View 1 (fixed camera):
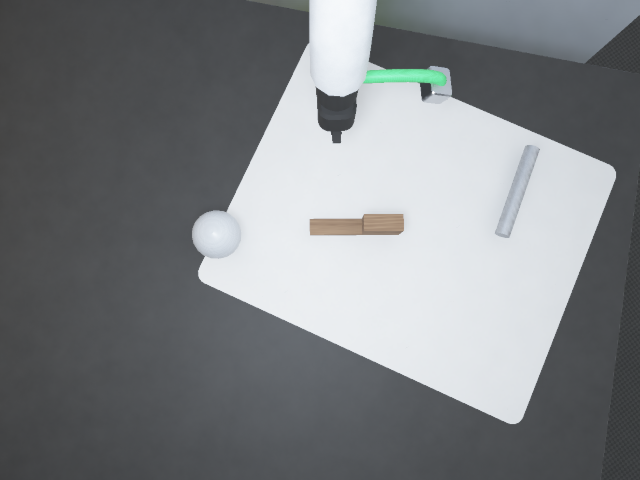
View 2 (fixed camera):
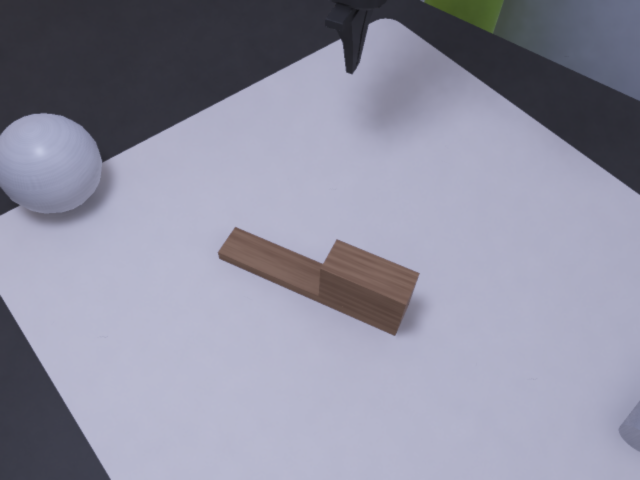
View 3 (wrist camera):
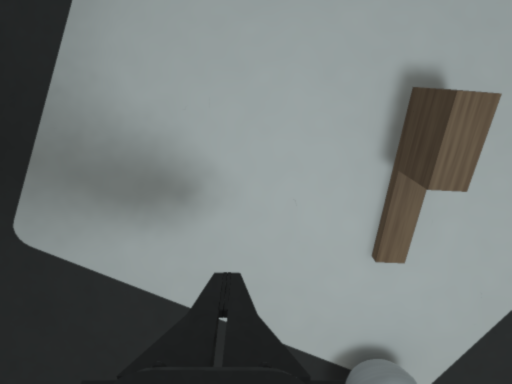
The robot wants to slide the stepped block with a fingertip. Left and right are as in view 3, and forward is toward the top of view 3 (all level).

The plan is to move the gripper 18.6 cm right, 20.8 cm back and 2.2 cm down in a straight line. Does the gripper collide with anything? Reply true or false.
true
